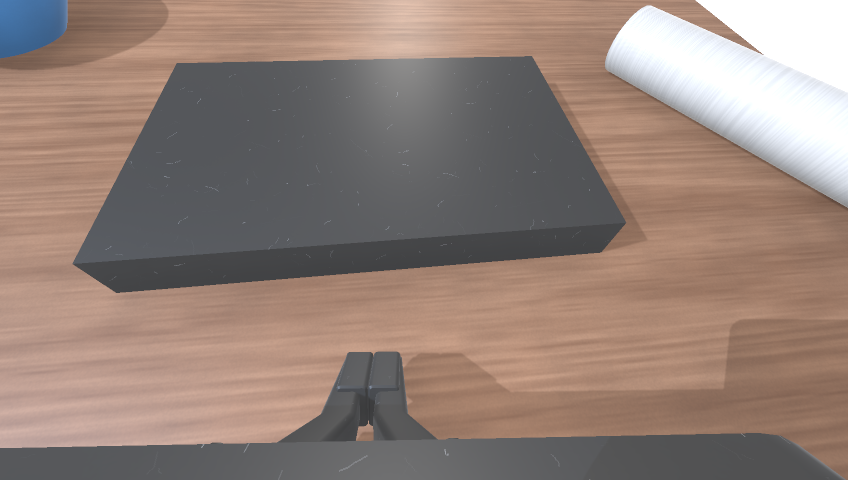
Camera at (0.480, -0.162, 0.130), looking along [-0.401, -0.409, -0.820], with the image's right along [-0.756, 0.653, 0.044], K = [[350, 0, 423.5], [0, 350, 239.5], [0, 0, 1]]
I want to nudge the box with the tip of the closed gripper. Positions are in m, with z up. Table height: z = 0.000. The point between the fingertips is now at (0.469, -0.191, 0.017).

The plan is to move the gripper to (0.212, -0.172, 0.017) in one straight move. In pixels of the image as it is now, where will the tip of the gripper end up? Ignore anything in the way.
(749, 102)

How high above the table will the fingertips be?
0.017 m

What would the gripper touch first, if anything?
The box

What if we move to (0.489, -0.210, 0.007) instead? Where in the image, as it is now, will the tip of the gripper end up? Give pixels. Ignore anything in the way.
(292, 373)

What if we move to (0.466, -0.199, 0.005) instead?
(368, 356)

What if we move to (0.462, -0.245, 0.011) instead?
(308, 254)

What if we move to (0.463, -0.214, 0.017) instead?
(346, 305)
